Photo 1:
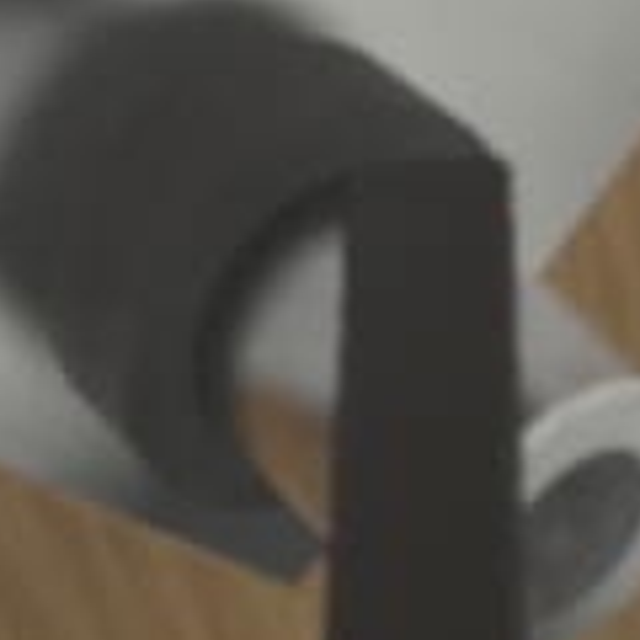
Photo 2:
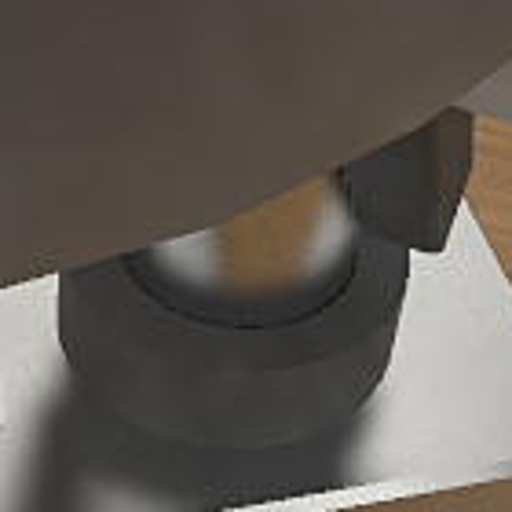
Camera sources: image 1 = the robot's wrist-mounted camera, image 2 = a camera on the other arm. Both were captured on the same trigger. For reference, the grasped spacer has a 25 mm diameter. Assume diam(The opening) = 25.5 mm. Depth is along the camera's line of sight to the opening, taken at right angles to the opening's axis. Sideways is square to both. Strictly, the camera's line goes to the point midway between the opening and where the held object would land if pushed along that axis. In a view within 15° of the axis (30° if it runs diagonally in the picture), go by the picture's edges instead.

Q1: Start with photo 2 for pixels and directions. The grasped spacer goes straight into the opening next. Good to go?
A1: Yes. It's lined up and straight, so guide it straight in.
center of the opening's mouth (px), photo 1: [329, 315]
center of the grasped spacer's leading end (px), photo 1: [330, 317]
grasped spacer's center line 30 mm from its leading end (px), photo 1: [575, 533]
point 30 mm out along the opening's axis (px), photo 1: [575, 529]
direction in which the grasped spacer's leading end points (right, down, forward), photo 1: [-0.61, -0.52, 0.60]
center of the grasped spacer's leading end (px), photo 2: [237, 240]
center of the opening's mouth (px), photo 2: [238, 241]
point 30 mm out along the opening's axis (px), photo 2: [271, 14]
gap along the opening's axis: 0 mm
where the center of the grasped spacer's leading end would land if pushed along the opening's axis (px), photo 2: [237, 242]
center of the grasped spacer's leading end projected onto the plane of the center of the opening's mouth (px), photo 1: [328, 315]
